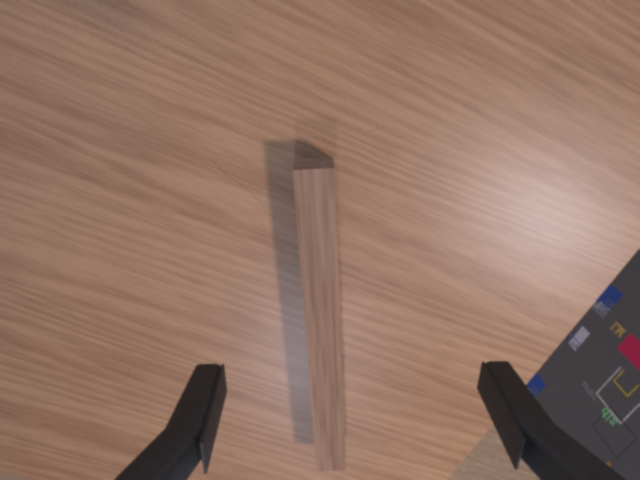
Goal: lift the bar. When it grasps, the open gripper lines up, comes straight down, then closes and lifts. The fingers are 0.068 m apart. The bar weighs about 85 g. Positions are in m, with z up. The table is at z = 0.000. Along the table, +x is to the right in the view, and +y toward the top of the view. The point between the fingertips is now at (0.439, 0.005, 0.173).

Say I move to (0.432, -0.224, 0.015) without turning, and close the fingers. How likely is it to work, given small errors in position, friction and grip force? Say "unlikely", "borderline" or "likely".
likely

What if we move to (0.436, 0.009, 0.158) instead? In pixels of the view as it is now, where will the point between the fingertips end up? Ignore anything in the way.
(341, 329)

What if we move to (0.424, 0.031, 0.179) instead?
(294, 306)
